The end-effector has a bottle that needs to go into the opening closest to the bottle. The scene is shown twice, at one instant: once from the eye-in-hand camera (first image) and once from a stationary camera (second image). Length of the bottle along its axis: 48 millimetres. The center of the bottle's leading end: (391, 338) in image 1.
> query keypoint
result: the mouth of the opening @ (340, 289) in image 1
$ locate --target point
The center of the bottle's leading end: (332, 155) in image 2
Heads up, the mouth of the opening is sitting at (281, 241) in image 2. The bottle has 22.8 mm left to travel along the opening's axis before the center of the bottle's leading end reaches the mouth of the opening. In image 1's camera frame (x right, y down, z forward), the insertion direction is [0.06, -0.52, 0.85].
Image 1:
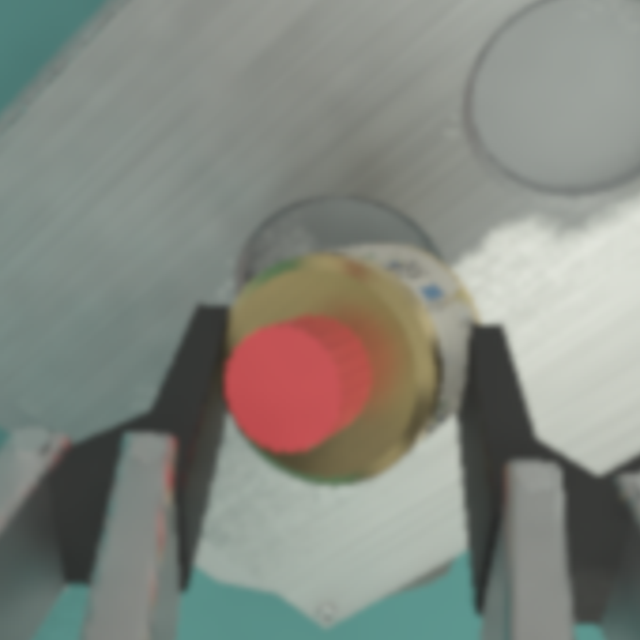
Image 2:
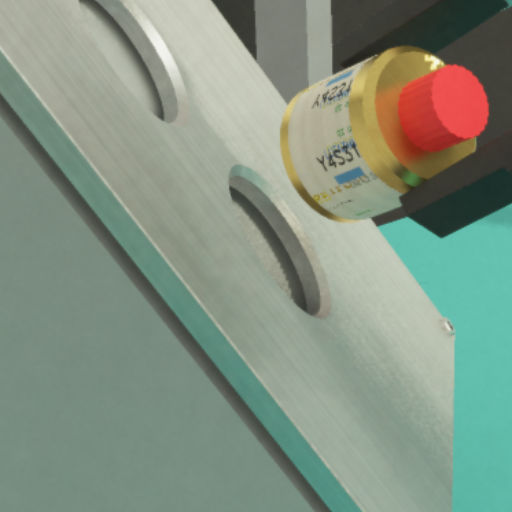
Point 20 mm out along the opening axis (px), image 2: (346, 201)
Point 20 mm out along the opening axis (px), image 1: (335, 348)

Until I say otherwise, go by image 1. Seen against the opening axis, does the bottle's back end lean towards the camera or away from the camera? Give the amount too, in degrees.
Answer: 27.3° towards

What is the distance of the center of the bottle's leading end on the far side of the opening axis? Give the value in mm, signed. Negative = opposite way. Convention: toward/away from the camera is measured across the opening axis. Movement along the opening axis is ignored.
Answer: -5.0

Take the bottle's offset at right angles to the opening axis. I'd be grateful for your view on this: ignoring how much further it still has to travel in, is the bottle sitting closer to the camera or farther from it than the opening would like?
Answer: closer
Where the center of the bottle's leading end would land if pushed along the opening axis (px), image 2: (257, 201)
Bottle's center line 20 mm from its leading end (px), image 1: (353, 356)
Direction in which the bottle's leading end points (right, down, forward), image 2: [-0.65, 0.20, 0.73]
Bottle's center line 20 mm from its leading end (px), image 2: (383, 133)
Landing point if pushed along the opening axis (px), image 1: (391, 271)
